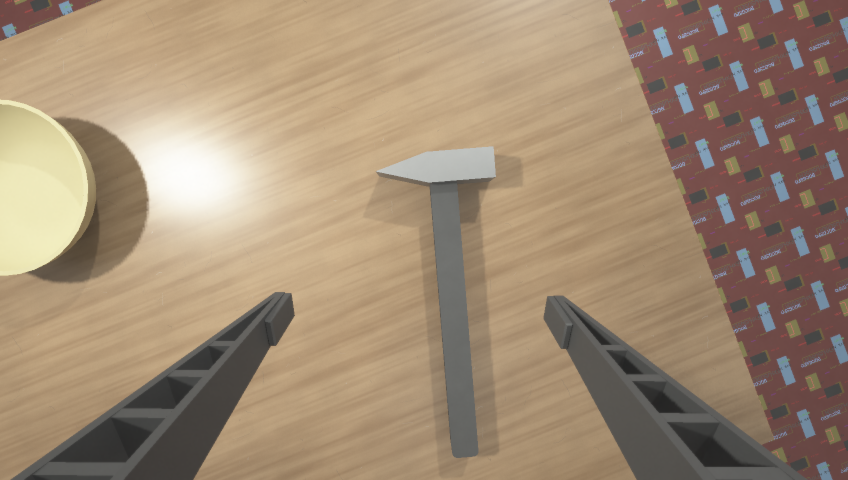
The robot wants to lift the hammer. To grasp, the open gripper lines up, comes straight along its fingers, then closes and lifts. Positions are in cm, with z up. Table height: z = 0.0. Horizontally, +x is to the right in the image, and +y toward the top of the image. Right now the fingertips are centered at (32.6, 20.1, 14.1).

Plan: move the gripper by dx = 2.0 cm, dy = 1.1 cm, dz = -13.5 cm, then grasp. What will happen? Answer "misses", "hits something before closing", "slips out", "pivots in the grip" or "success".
success
